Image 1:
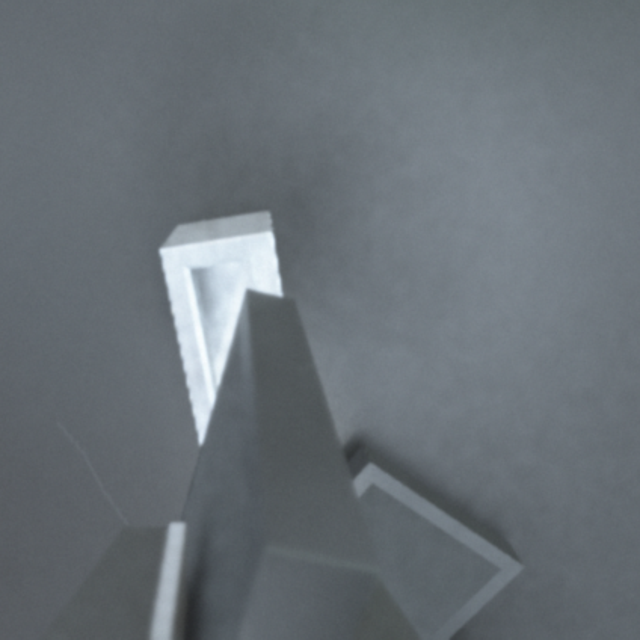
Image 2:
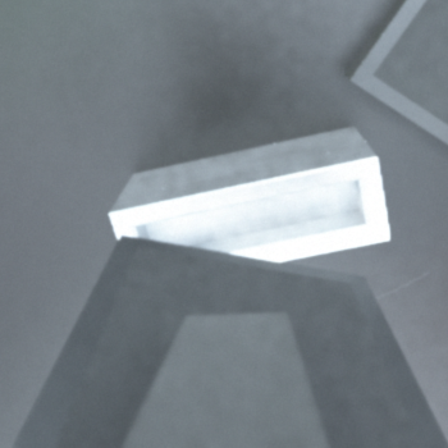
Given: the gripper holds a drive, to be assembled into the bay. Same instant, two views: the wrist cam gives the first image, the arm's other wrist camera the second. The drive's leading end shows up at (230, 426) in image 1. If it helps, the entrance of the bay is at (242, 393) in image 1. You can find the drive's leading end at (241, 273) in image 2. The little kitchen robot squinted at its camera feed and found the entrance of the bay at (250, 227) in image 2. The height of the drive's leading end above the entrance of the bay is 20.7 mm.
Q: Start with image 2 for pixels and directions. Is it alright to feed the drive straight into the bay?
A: No. Tilt the drive's rear end 2.8° away from the camera, pivoting on its leading end. Roll it 24.4° counterclockwise, as seen from its rear end. Move the drive 2.5 mm right and 2.2 mm toward the camera. Then slide it straight in.

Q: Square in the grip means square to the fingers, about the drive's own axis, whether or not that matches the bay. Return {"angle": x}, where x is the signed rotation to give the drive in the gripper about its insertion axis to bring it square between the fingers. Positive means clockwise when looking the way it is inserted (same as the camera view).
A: {"angle": -13.9}
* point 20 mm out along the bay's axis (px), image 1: (240, 436)
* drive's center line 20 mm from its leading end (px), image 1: (230, 486)
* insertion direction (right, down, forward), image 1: [0.03, -0.26, 0.96]
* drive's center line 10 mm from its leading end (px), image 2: (241, 295)
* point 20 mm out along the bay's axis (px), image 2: (251, 264)
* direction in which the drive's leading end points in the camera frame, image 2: [-0.03, -0.25, 0.97]
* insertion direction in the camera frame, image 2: [0.00, -0.29, 0.96]
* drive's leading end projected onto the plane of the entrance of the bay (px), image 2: (242, 234)
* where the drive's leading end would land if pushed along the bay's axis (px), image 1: (234, 384)
